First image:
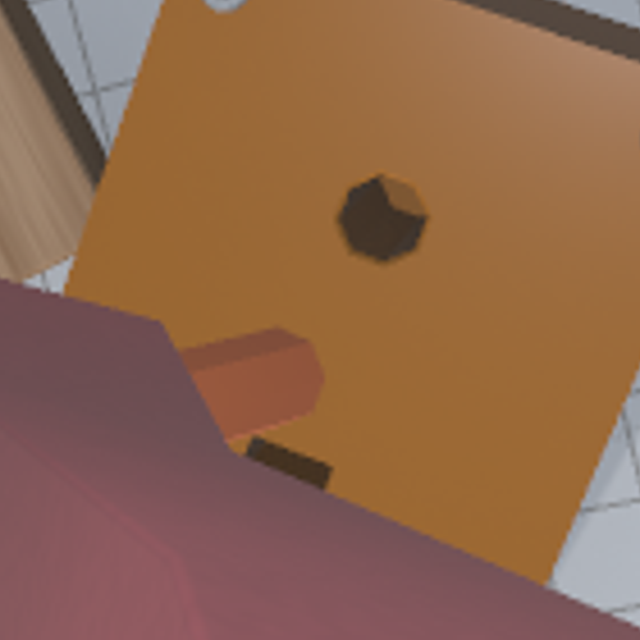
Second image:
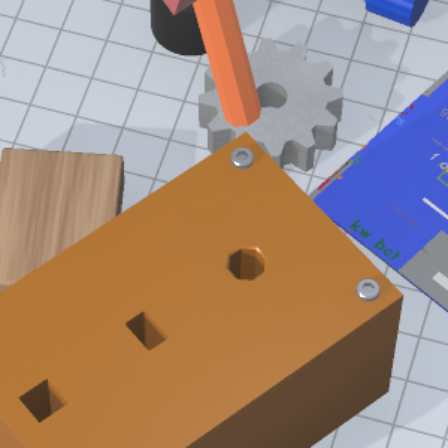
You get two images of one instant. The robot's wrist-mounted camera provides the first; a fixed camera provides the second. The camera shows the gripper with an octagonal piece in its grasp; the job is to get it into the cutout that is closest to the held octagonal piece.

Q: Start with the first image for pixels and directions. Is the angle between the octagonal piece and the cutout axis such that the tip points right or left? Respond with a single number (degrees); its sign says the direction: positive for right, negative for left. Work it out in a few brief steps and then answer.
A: Tip at [279, 376]
10 mm back along its center line: [216, 393]
If it were straight, that would be at [255, 404]
The difference has a component of 40.7 px left
At about 14.22 px/mm, that's 40.7 / 14.22 = 2.9 mm
Its tail end leans asin(2.9 / 10) = 17° that way, so its tip points right
Final answer: 17
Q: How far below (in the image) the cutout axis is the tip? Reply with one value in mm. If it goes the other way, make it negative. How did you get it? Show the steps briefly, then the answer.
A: Tip at [279, 376], cutout at [382, 218]
Gap along the axis ≈ 60.3 mm
Pushed straight in, it lands at [382, 254]
Its miss has a component of 35.2 px down in the image
Scale that way ≈ 10.24 px/mm
Offset = 35.2 / 10.24 = 3.4 mm
Final answer: 3.4
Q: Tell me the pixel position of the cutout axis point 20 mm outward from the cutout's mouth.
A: [353, 249]
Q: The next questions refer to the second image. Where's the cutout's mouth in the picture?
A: [246, 263]
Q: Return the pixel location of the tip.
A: [243, 114]
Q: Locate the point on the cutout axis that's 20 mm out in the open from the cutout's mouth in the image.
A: [248, 213]
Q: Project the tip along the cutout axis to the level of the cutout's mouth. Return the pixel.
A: [238, 274]
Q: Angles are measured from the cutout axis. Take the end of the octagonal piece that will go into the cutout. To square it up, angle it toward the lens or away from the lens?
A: Away from the lens
